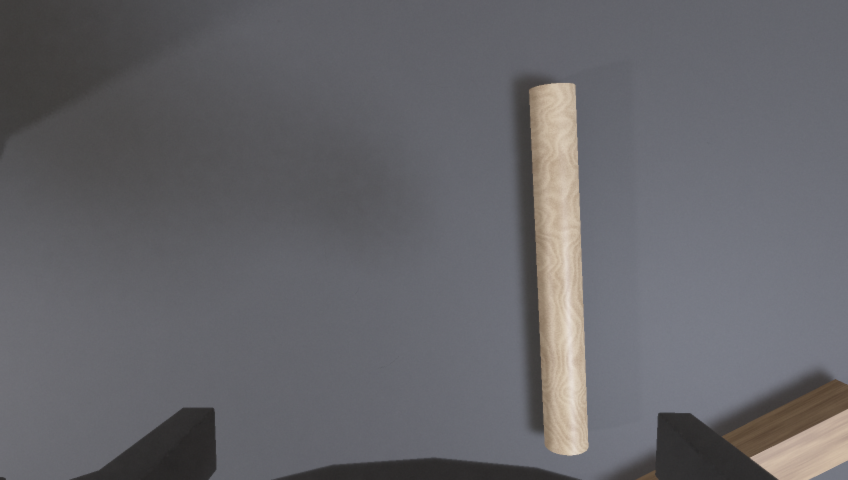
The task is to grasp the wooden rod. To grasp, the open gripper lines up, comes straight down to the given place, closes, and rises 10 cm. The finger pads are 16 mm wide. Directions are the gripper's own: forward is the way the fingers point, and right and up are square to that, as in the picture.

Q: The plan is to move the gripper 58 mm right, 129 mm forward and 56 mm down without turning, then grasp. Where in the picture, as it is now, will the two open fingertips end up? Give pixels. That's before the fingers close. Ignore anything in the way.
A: [446, 426] and [658, 428]

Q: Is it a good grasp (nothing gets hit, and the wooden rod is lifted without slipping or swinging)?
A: Yes.

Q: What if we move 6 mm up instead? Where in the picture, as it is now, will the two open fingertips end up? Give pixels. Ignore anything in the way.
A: [214, 416] and [657, 421]

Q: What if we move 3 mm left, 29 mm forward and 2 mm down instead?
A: [248, 398] and [604, 402]
